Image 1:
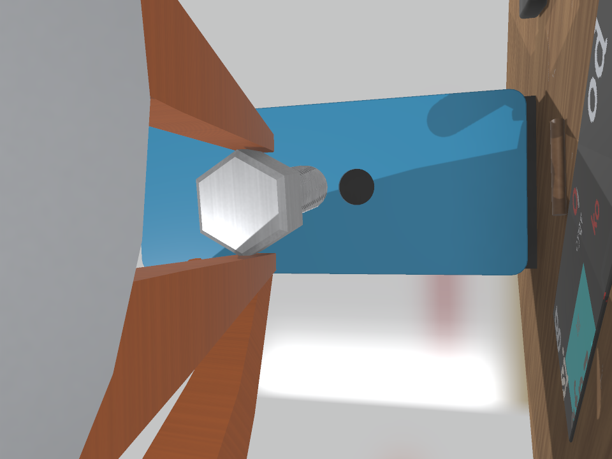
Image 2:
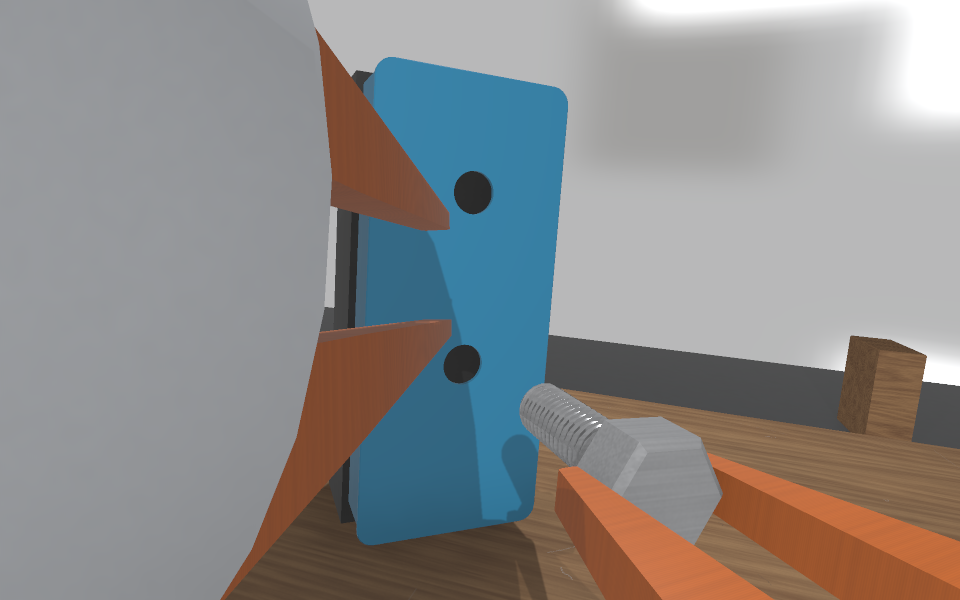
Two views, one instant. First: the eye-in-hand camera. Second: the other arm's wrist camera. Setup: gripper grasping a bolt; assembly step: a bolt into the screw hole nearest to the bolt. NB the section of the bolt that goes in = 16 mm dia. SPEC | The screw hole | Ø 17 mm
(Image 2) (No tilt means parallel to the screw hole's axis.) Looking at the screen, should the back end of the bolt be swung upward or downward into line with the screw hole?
downward

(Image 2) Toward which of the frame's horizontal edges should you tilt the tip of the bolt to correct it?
Toward the top edge

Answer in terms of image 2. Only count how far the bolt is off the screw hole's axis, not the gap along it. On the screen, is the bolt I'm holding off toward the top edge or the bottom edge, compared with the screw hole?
top

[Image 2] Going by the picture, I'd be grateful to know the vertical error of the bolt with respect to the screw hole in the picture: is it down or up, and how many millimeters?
Up, 4.6 mm

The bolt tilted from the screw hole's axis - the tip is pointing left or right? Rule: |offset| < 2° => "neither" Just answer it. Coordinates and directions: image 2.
right
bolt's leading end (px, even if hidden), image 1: (307, 187)
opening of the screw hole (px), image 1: (356, 186)
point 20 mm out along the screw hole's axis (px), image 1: (347, 186)
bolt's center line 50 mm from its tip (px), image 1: (253, 201)
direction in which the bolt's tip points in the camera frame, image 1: [0.30, -0.15, 0.94]
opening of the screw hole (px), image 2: (462, 364)
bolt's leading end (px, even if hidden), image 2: (542, 407)
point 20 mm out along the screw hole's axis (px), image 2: (481, 378)
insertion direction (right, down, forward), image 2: [-0.39, -0.15, 0.91]
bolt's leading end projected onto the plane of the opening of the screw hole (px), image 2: (462, 353)
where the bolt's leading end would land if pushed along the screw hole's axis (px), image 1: (346, 188)

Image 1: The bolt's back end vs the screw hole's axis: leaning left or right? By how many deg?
left, 1.2°
